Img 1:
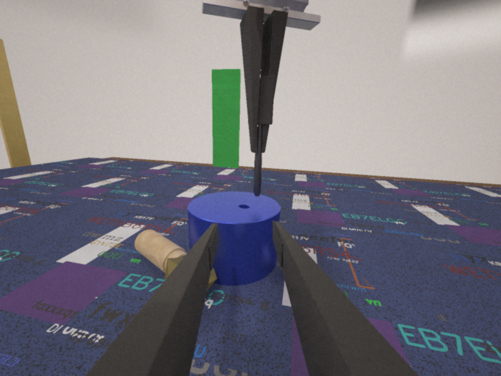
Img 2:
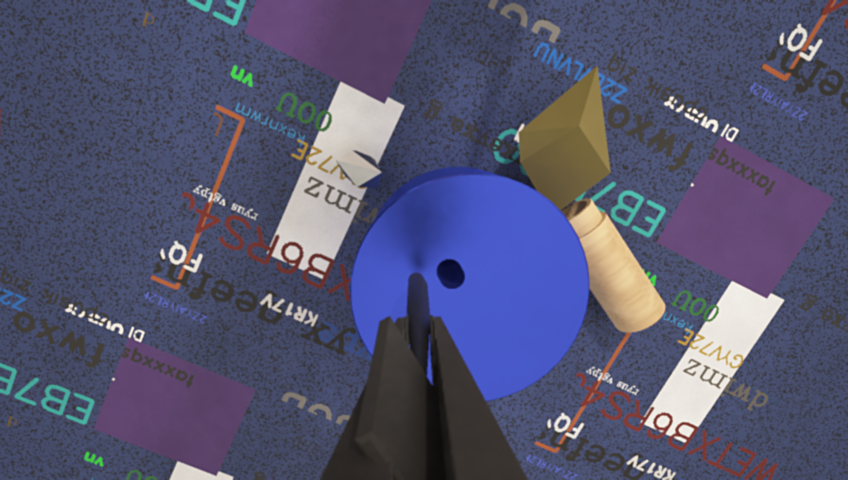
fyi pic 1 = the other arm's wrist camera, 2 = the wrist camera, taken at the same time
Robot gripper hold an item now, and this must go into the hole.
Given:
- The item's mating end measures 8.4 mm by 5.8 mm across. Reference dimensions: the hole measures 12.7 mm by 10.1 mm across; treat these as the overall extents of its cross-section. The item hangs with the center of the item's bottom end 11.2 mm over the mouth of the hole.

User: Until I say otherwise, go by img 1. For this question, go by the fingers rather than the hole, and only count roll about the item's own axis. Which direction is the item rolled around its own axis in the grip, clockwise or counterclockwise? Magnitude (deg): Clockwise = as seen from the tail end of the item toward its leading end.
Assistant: counterclockwise, 28 degrees

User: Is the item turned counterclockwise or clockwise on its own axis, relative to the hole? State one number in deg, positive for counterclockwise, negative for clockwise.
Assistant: 0

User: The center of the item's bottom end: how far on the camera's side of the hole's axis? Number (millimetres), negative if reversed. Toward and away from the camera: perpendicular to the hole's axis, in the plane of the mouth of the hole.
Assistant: -2.3

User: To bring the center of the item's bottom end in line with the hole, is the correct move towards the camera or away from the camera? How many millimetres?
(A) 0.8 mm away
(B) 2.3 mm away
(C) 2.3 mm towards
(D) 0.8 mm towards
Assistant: C

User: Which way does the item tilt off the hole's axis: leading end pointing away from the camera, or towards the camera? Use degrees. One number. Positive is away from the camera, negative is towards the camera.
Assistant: 0
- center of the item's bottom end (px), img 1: (256, 195)
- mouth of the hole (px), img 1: (244, 206)
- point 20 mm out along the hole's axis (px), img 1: (244, 187)
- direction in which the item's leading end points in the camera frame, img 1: [-0.03, 0.96, 0.26]
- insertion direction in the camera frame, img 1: [-0.03, 0.96, 0.26]
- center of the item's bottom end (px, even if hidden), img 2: (417, 280)
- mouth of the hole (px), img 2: (450, 274)
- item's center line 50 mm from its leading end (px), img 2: (419, 335)
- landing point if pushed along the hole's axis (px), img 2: (417, 271)
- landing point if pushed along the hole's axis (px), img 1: (256, 206)
